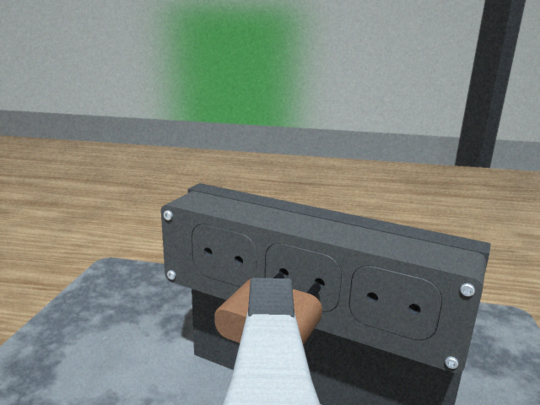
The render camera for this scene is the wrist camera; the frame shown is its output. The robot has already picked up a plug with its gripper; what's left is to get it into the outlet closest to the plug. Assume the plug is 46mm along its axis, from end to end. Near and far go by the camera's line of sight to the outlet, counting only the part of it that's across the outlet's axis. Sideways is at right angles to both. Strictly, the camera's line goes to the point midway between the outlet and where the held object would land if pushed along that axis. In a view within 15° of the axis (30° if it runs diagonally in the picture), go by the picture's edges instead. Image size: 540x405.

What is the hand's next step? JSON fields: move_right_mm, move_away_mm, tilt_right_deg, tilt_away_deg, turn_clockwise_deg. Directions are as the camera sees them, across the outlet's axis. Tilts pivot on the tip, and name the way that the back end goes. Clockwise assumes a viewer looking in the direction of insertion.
{"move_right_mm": -0.2, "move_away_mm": 0.1, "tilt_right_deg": 0, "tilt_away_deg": 0, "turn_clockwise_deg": 0}

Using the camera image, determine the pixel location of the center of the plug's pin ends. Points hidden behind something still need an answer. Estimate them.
(298, 281)

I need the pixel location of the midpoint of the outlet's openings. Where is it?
(301, 277)

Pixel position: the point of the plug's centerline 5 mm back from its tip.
(294, 286)

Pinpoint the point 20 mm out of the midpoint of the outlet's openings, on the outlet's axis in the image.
(284, 297)

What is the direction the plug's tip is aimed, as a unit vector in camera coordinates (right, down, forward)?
[0.45, -0.32, 0.84]

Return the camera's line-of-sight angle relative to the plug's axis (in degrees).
37.2 deg

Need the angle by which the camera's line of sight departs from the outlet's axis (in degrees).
36.6 deg

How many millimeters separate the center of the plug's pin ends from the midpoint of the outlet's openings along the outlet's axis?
3.7 mm

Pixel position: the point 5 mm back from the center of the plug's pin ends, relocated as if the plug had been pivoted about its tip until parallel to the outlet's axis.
(294, 286)

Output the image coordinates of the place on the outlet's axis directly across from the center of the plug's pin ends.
(298, 281)

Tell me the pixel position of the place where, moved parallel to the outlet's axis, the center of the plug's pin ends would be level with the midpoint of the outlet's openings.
(301, 277)

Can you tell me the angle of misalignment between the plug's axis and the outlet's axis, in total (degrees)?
0.0 deg
